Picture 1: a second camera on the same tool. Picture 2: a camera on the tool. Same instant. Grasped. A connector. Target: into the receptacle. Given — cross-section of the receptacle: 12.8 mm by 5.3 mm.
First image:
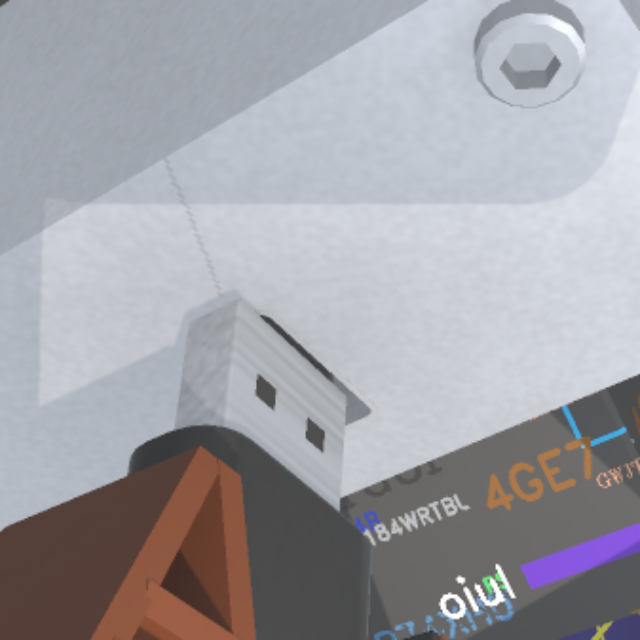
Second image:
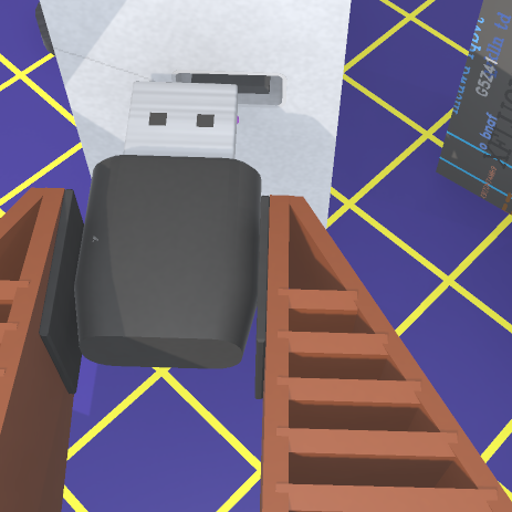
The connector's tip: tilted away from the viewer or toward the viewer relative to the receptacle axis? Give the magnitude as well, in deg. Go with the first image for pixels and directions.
1° toward

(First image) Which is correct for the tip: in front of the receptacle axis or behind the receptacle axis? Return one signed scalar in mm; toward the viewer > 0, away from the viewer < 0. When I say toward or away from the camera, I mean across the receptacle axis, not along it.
5.0

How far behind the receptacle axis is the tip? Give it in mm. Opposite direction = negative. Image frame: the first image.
-5.0

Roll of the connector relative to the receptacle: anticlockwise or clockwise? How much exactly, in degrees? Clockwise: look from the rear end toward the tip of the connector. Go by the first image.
1° clockwise

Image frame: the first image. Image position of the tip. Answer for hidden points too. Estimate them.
(270, 359)

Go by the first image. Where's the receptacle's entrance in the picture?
(293, 378)

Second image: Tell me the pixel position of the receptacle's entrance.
(229, 89)

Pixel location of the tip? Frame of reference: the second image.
(186, 93)

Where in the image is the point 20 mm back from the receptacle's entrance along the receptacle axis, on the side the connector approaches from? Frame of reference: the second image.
(218, 227)

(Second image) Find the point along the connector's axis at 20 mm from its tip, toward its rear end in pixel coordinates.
(172, 240)

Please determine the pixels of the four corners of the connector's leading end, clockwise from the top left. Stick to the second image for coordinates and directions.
(133, 79), (237, 82), (237, 107), (137, 104)

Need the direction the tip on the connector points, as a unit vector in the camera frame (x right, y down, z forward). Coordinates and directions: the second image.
[0.02, -0.84, 0.54]

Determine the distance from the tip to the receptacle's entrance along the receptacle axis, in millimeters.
2.8

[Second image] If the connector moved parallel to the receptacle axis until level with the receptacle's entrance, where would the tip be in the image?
(188, 76)

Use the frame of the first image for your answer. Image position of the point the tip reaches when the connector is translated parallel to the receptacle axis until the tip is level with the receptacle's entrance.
(273, 328)
